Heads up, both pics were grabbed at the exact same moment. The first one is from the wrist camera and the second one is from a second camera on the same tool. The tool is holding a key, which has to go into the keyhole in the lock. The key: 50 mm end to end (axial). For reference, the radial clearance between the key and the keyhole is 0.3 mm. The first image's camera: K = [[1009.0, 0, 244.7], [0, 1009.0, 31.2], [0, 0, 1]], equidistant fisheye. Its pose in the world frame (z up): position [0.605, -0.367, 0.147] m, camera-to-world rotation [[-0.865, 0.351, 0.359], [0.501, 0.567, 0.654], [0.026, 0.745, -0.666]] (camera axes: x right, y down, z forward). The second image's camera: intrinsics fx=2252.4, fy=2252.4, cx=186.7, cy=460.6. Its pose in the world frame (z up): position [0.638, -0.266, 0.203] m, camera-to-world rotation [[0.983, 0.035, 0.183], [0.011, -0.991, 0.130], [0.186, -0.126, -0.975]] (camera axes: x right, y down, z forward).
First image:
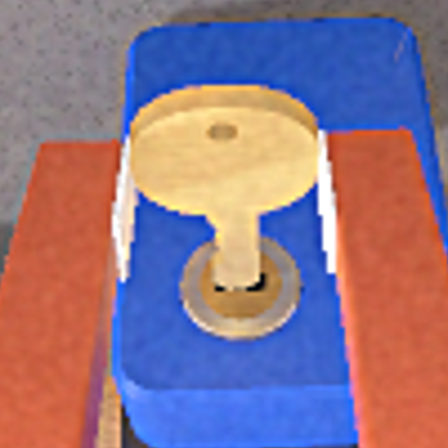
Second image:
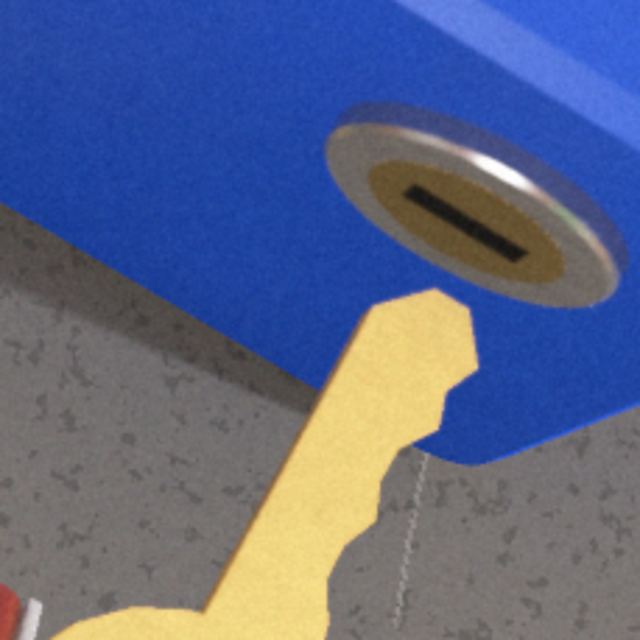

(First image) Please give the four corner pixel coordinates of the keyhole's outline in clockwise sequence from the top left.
(215, 275), (265, 273), (266, 290), (215, 291)
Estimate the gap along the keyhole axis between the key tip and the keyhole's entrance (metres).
0.0065 m
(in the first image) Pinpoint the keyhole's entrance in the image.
(240, 282)
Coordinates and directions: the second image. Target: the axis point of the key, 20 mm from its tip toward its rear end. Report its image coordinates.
(296, 579)
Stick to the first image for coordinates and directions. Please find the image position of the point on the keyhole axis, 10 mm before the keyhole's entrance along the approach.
(238, 254)
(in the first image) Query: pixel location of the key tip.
(235, 282)
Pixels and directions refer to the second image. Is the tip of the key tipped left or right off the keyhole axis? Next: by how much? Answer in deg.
0°
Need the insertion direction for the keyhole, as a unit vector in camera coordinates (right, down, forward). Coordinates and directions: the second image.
[0.48, -0.86, 0.20]
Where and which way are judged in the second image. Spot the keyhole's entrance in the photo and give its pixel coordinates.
(465, 223)
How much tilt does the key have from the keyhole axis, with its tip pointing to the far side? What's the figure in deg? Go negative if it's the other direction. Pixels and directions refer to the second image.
0
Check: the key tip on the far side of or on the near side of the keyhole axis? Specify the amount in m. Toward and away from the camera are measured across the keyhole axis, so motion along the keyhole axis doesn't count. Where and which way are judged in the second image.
near side, 0.0032 m
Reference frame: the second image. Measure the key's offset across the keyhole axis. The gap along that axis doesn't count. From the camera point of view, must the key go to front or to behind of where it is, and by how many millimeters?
To behind, 3.2 mm
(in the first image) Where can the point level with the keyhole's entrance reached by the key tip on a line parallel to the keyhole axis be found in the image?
(236, 300)
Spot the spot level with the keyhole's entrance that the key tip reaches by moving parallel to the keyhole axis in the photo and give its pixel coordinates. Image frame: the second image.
(491, 217)
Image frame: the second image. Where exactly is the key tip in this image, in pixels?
(445, 303)
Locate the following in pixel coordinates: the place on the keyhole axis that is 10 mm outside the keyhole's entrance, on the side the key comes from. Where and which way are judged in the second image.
(394, 353)
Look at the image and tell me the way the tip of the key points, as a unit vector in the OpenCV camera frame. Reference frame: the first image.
[0.03, 0.67, 0.75]
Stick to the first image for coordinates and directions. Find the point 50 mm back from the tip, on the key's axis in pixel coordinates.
(220, 97)
